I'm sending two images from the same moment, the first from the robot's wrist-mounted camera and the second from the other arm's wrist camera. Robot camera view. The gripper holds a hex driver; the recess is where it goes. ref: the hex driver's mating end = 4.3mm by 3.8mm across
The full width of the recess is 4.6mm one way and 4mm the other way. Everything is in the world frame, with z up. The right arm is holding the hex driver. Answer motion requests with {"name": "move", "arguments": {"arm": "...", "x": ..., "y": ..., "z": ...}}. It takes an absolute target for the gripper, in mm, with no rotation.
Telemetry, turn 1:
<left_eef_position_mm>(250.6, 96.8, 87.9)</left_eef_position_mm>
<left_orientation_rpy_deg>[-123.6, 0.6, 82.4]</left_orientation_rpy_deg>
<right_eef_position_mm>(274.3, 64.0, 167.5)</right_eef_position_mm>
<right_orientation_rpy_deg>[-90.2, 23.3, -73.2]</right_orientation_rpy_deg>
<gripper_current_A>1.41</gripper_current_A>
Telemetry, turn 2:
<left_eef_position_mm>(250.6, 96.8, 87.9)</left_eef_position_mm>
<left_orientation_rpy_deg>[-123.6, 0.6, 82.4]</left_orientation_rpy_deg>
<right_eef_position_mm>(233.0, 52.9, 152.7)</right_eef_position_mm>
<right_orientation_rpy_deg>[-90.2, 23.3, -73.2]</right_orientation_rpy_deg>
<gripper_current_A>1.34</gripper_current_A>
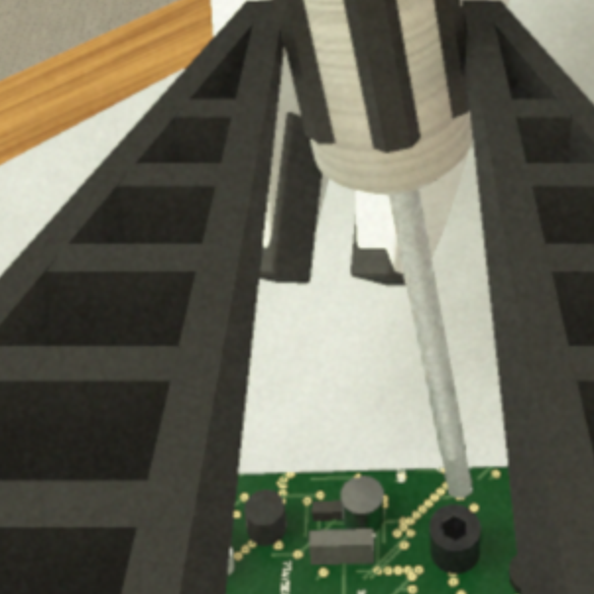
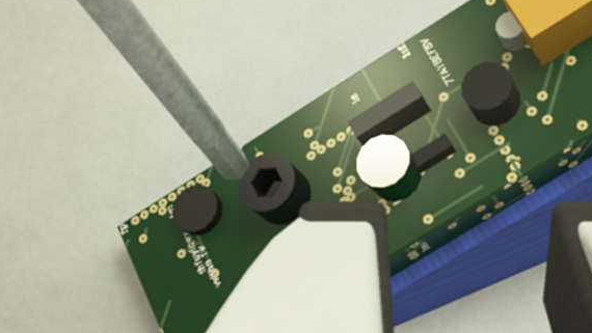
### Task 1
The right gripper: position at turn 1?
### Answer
(274.3, 64.0, 167.5)
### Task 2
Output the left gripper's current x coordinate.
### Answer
250.6 mm
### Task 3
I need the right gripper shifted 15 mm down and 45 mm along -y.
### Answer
{"name": "move", "arguments": {"arm": "right", "x": 233.0, "y": 7.9, "z": 137.7}}
